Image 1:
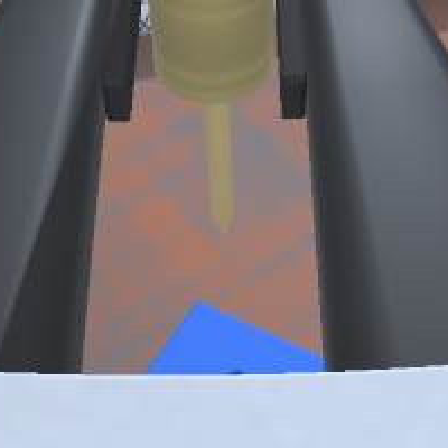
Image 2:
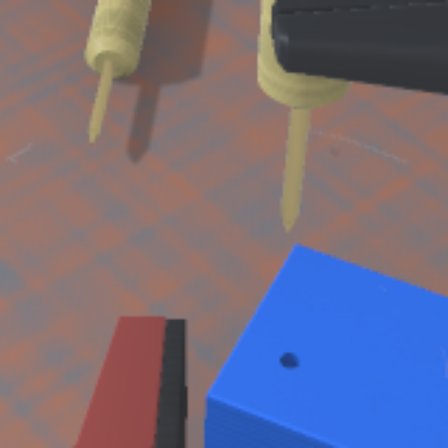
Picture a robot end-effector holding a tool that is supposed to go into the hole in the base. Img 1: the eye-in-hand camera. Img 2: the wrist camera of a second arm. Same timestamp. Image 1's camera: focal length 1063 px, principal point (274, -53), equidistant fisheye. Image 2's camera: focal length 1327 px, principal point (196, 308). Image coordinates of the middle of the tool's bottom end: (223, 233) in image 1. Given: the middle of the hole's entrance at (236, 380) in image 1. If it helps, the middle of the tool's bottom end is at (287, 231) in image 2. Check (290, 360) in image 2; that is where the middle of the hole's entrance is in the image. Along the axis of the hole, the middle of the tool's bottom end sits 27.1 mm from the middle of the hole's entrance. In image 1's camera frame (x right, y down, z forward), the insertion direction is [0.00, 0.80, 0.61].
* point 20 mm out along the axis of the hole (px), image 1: (231, 290)
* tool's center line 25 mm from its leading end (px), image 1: (214, 60)
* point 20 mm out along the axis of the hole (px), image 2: (301, 265)
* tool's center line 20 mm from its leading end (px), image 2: (300, 110)
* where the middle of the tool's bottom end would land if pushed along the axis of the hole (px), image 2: (273, 364)
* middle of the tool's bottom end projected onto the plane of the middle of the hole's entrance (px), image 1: (231, 364)
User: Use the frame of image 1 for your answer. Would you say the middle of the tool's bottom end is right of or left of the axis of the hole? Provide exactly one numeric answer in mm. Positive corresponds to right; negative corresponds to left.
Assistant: 0
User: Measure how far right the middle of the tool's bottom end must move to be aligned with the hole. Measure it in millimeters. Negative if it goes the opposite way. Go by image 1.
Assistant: 0
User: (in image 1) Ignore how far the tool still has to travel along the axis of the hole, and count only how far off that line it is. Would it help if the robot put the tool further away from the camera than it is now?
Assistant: No
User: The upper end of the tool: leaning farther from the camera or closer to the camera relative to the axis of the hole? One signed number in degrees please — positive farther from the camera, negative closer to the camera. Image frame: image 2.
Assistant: 0
